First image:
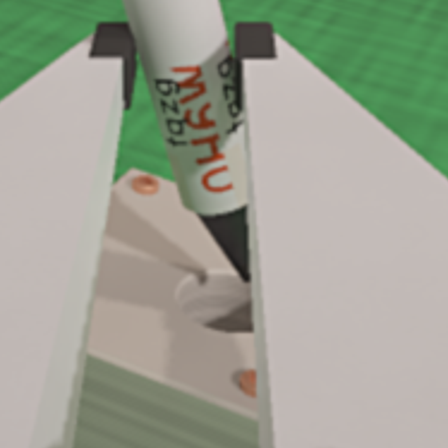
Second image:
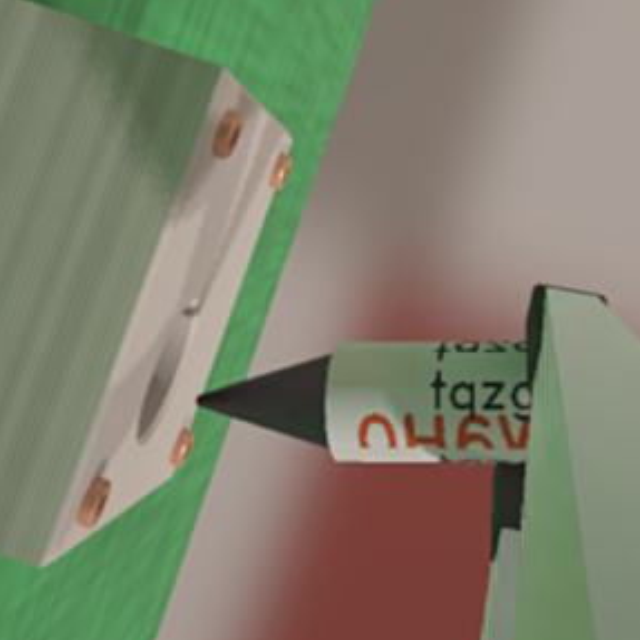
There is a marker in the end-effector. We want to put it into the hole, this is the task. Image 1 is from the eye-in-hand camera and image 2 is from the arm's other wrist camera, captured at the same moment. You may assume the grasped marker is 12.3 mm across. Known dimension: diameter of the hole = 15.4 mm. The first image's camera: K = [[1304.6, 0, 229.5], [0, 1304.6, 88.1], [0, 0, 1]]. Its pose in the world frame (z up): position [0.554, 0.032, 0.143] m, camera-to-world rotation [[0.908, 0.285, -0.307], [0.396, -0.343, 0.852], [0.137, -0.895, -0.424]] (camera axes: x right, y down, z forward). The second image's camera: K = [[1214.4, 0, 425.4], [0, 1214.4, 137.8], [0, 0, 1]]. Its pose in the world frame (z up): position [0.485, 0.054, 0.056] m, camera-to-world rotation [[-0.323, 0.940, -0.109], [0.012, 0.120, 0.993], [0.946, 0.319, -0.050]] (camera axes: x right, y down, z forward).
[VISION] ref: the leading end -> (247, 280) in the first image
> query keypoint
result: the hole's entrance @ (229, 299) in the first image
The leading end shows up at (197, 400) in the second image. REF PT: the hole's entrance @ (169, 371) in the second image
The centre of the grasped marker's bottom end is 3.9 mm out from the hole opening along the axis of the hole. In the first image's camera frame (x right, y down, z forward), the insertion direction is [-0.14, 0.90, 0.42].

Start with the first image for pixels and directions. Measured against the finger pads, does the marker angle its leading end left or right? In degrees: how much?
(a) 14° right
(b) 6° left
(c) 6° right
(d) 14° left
a
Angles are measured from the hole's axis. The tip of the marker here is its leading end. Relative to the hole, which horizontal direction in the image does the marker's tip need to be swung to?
Left
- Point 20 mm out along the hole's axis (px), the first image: (248, 184)
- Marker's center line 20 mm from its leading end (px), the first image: (215, 165)
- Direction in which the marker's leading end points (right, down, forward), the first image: [0.23, 0.88, 0.42]
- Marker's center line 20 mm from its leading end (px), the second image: (378, 401)
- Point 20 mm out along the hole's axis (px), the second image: (343, 432)
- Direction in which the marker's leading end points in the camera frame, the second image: [-0.99, 0.03, 0.15]
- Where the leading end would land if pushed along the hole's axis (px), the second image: (164, 388)
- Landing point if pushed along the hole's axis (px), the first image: (243, 302)
